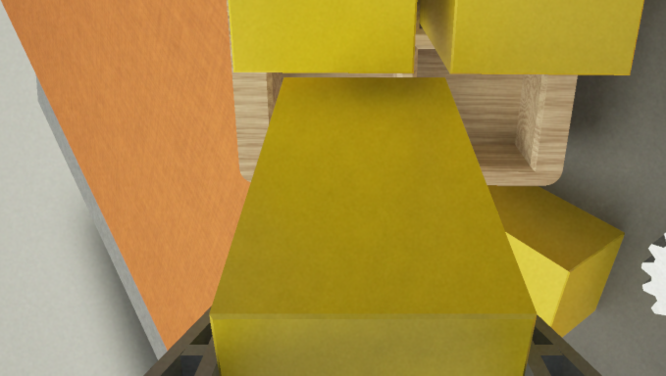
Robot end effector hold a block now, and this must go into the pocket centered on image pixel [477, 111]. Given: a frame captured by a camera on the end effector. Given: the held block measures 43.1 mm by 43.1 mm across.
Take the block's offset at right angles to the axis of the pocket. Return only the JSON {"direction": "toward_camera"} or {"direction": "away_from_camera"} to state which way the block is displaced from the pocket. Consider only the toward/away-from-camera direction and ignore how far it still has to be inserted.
{"direction": "toward_camera"}

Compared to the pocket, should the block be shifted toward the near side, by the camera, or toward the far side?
Toward the far side, 18.1 mm.

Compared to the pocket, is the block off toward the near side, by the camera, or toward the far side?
Toward the near side, 18.1 mm.

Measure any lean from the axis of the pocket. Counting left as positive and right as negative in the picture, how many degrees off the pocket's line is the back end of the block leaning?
2°

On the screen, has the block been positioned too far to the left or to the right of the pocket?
It has been positioned too far to the left.

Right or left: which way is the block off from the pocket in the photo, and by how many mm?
Left, 37.7 mm

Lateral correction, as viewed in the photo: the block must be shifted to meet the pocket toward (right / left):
Right

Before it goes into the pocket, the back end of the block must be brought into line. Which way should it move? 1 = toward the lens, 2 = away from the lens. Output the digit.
1
